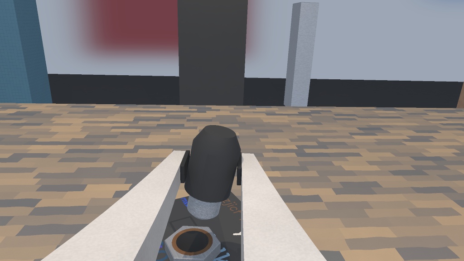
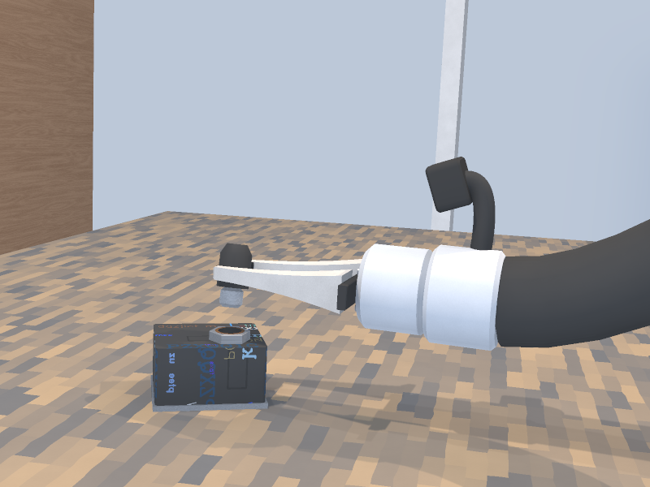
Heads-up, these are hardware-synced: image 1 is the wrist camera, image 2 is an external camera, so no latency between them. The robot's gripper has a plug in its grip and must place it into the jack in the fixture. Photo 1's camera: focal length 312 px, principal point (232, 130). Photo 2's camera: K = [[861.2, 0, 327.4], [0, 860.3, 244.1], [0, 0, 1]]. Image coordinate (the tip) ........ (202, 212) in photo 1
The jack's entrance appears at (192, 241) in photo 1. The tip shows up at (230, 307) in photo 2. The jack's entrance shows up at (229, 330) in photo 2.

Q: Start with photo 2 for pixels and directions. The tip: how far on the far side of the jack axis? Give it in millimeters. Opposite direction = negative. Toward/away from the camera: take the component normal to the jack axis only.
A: 5.2
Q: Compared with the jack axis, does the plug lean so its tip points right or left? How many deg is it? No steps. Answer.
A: left, 5°
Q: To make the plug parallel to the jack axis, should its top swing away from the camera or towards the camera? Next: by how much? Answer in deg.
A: towards, 9°
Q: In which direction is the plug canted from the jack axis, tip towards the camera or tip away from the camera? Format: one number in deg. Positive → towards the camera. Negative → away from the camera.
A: 9
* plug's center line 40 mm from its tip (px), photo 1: (218, 140)
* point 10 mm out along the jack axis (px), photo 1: (192, 224)
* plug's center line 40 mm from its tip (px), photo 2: (236, 250)
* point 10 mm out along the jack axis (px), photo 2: (230, 316)
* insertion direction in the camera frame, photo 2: [-0.05, 0.99, 0.15]
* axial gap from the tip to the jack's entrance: 15.7 mm
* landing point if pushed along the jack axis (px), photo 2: (229, 328)
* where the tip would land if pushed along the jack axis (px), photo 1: (202, 238)
